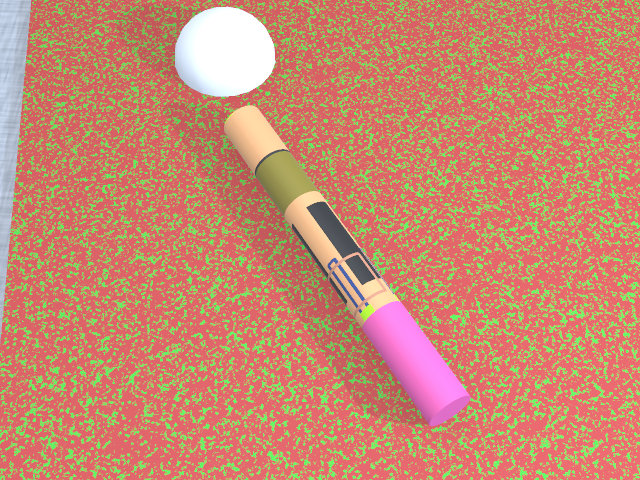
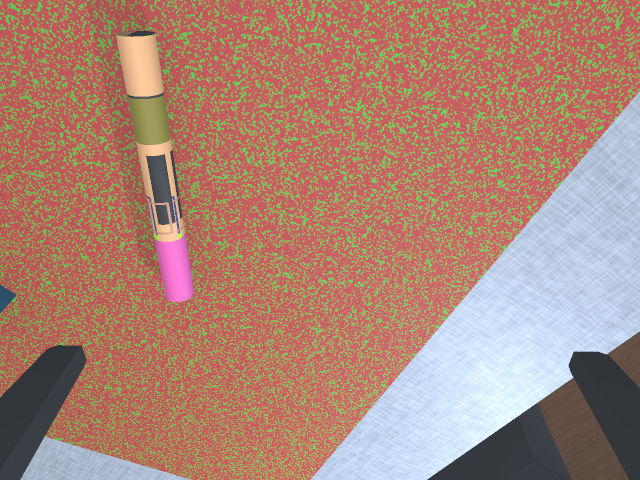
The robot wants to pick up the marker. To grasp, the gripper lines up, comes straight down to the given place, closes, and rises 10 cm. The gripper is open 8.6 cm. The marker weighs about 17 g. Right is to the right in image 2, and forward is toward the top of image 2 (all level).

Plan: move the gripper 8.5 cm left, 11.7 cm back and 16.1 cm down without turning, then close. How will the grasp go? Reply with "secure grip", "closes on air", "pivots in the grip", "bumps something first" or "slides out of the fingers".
closes on air

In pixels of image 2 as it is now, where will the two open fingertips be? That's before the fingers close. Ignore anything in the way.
(110, 298) and (255, 299)

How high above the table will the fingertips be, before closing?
0.6 cm

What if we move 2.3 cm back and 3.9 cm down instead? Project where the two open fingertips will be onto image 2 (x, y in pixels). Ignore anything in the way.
(167, 311) and (486, 314)

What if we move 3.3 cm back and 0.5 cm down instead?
(131, 445) and (520, 451)

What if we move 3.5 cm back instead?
(125, 469) and (526, 476)
